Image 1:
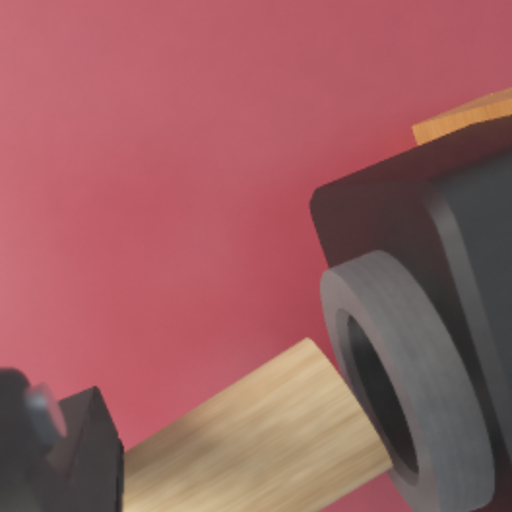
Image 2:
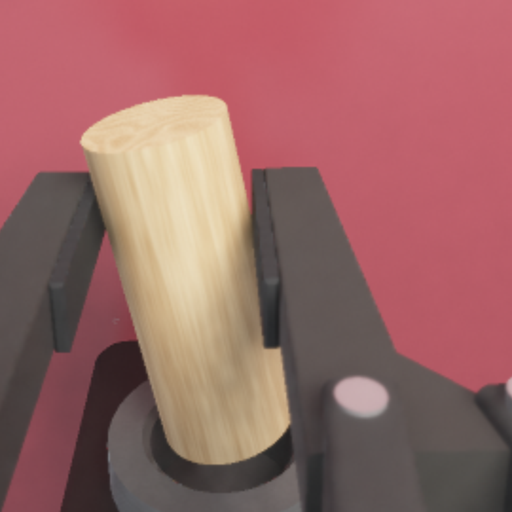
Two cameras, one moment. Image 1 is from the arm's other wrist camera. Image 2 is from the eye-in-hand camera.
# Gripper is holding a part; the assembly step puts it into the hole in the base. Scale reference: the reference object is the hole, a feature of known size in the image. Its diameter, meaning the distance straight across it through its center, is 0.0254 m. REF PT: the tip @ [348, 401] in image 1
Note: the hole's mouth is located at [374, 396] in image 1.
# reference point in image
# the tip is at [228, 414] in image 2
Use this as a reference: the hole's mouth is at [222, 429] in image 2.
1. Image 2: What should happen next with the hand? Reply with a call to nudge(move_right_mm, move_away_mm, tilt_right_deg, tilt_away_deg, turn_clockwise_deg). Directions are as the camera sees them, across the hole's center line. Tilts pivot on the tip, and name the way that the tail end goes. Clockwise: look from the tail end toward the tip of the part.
nudge(-1.1, 1.1, 11, 0, 0)
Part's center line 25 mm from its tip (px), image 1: [203, 490]
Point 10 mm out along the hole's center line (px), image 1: [310, 421]
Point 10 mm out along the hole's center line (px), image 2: [221, 381]
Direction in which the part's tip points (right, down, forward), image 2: [0.21, 0.93, 0.30]
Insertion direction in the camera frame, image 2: [0.02, 0.95, 0.31]
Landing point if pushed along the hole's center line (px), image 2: [229, 434]
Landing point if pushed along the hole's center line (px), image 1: [374, 391]

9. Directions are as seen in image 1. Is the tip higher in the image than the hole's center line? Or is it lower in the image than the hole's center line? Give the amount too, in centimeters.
Higher, 0.07 cm

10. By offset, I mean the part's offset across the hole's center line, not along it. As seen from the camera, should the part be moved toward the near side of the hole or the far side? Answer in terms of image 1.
far

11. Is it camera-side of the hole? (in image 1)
Yes.
